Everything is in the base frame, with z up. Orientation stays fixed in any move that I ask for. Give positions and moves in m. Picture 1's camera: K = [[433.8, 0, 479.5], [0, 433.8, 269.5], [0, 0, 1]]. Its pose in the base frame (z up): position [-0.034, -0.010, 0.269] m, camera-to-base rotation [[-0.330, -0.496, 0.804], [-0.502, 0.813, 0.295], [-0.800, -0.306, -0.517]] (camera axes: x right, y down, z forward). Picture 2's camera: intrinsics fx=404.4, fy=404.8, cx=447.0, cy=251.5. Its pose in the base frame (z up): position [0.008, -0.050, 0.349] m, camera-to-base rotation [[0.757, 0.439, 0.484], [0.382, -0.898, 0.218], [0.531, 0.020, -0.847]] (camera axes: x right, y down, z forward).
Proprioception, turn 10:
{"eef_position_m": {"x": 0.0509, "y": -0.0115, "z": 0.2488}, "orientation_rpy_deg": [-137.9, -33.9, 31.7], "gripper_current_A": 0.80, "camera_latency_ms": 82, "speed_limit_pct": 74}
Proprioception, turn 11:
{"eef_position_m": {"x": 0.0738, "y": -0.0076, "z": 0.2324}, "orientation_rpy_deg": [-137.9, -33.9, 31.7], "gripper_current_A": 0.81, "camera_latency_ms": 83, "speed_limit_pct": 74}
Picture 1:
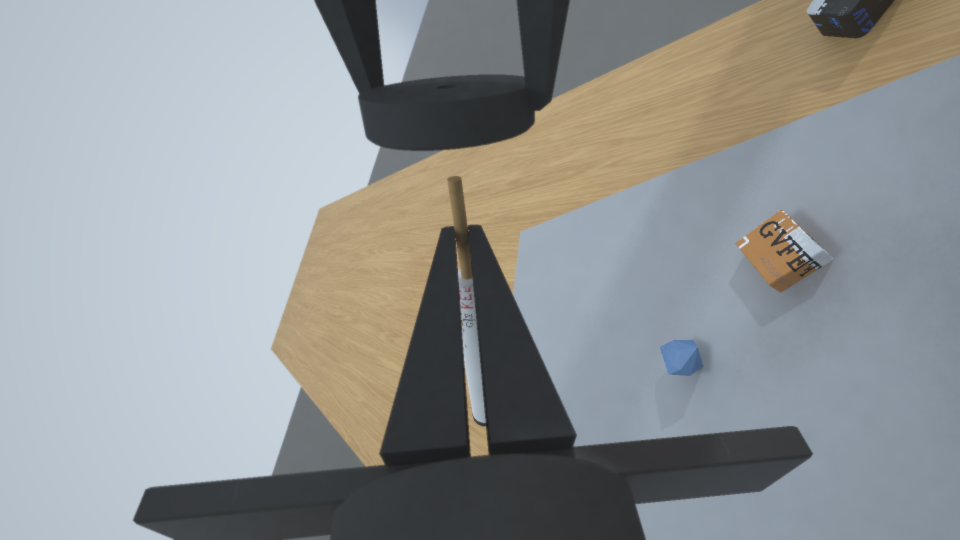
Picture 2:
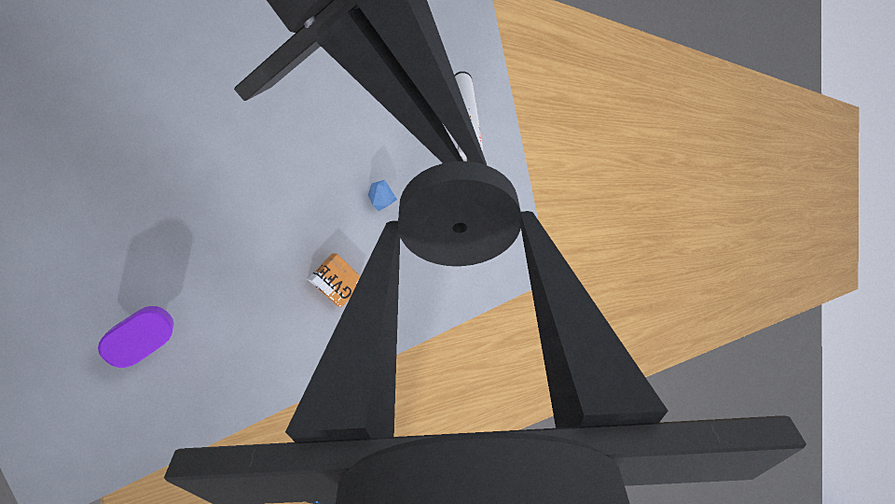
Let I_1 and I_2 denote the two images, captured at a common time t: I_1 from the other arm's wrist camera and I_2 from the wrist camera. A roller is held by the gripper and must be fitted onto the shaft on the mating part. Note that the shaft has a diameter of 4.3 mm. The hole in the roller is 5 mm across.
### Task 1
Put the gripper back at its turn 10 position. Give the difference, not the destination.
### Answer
{"x": -0.0229, "y": -0.0039, "z": 0.0164}
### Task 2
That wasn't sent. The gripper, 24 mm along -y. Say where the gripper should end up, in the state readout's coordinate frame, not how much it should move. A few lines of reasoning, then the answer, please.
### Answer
Now at {"x": 0.0738, "y": -0.0076, "z": 0.2324}
Move by {"x": 0.0000, "y": -0.0240, "z": 0.0000}
x: 0.0738 + 0.0000 = 0.0738
y: -0.0076 - 0.0240 = -0.0316
z: 0.2324 + 0.0000 = 0.2324
Answer: {"x": 0.0738, "y": -0.0316, "z": 0.2324}
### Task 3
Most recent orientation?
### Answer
[-137.9, -33.9, 31.7]
